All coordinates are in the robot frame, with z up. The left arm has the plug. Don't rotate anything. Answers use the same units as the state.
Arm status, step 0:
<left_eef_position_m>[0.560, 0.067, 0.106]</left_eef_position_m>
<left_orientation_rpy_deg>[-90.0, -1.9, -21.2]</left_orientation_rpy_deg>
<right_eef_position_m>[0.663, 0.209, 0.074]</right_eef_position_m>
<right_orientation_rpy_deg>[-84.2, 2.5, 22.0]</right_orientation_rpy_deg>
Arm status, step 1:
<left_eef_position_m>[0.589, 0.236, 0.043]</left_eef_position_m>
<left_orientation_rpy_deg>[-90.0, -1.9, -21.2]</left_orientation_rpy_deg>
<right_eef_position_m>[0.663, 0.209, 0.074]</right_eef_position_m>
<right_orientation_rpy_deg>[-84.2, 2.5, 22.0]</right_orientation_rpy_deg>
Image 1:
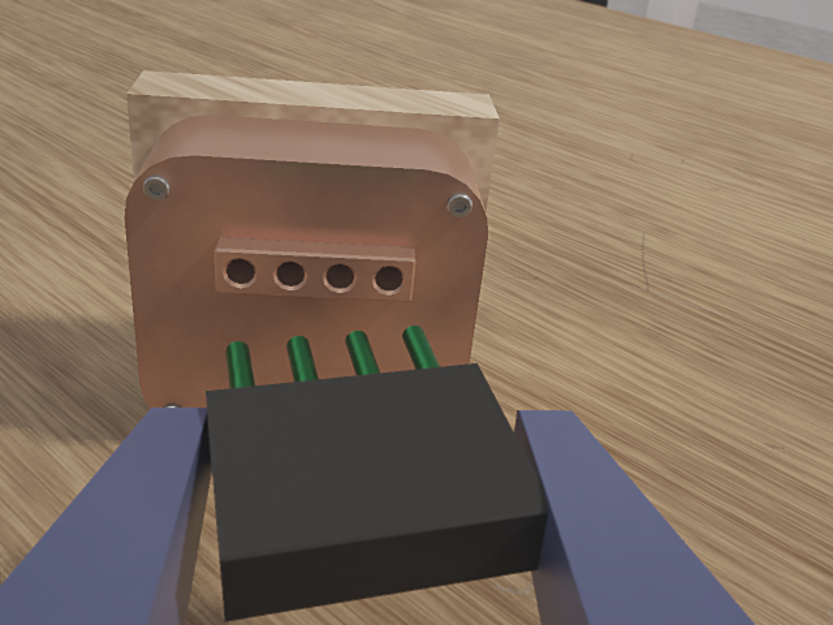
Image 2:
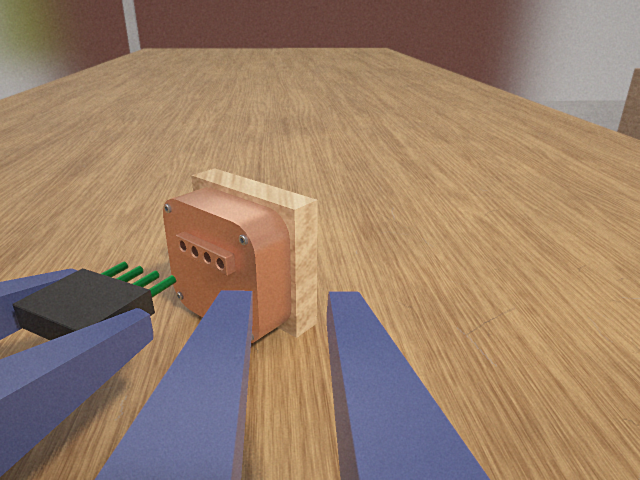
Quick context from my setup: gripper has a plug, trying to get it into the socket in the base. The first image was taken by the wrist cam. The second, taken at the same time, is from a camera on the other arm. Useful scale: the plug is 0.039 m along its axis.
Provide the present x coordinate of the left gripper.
0.589 m
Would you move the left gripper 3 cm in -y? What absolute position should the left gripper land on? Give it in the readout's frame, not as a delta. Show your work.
Now at [0.589, 0.236, 0.043]
Move by [0.000, -0.030, 0.000]
x: 0.589 + 0.000 = 0.589
y: 0.236 - 0.030 = 0.206
z: 0.043 + 0.000 = 0.043
So: [0.589, 0.206, 0.043]
